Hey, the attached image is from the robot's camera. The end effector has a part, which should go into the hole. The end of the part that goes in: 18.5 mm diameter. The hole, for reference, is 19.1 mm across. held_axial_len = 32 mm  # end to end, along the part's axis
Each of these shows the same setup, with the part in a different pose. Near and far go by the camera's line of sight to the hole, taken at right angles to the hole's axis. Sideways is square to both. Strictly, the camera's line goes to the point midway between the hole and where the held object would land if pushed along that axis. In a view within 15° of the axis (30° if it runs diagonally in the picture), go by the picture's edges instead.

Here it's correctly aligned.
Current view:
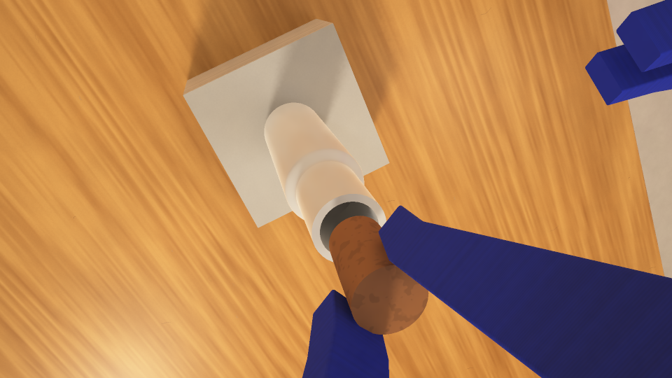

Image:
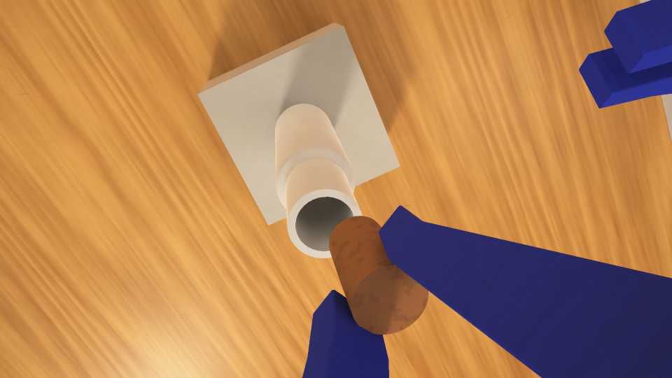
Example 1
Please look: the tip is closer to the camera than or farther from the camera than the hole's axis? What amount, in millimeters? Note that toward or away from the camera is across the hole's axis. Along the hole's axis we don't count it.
2.5 mm farther

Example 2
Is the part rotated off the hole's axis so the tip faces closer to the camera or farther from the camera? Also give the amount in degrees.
2° closer
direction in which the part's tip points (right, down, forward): [-0.21, -0.36, 0.91]

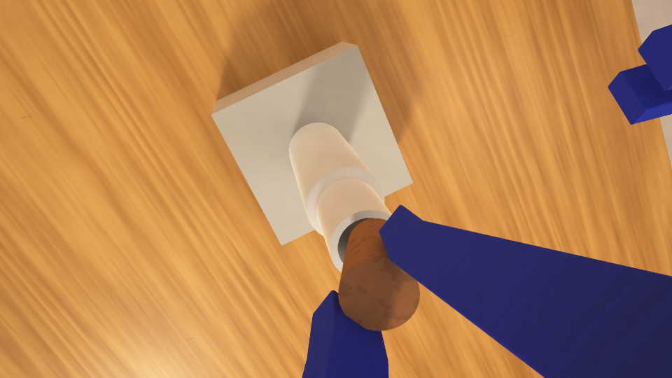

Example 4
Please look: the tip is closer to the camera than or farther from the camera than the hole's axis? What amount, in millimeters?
2.8 mm closer

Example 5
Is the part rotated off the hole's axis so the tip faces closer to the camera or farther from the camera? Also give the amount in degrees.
8° farther
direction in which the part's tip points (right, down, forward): [0.07, -0.28, 0.96]

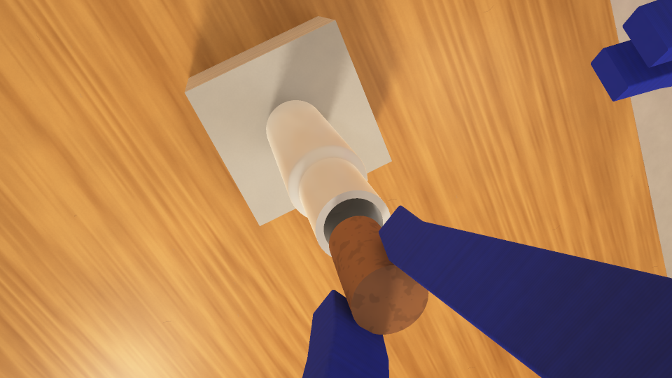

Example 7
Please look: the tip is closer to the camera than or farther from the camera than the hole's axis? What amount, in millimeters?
0.8 mm farther

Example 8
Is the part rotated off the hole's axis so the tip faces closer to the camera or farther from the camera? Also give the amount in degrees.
0°
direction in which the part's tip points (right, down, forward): [-0.21, -0.36, 0.91]

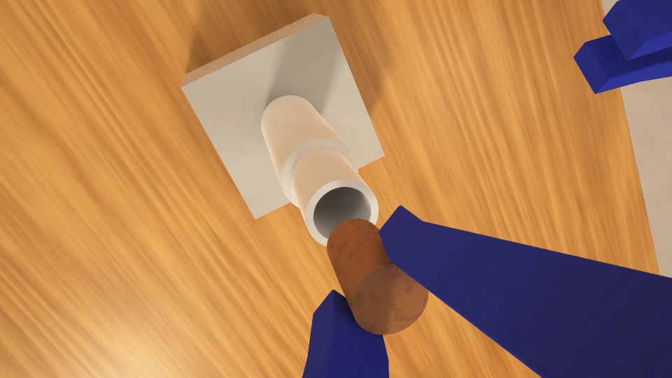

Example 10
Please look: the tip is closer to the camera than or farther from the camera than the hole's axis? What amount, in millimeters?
3.5 mm farther

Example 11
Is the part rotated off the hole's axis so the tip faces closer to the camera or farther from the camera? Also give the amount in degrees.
1° farther
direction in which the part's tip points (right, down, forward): [-0.24, -0.32, 0.92]

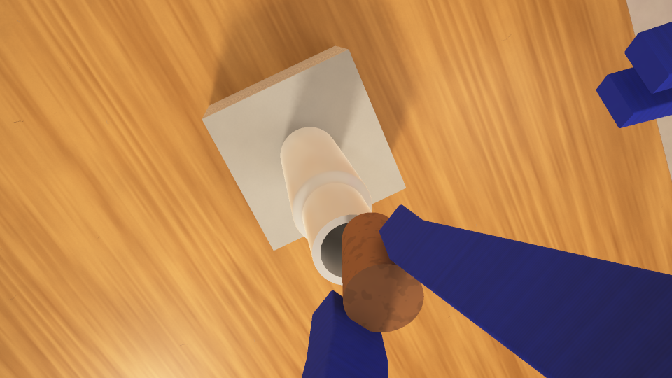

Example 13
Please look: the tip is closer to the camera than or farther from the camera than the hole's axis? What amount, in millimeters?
3.8 mm closer

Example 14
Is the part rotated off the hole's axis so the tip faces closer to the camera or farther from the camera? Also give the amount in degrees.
1° closer
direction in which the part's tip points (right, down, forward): [-0.03, -0.38, 0.92]

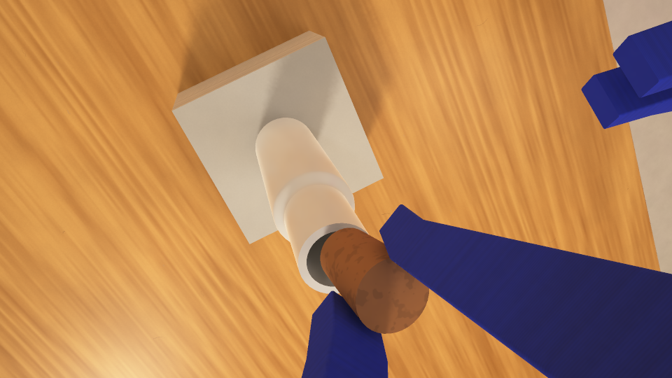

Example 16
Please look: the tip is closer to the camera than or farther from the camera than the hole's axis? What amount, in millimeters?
1.0 mm closer

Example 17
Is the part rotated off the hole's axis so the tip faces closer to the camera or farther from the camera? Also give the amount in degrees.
6° farther
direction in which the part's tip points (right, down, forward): [-0.32, -0.19, 0.93]

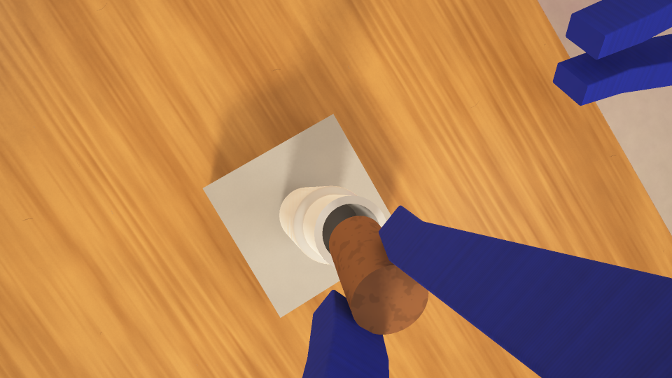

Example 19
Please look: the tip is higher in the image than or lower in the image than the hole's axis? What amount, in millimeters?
1.6 mm lower

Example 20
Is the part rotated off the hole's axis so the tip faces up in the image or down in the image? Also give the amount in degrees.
21° up
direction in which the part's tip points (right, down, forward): [-0.21, -0.36, 0.91]
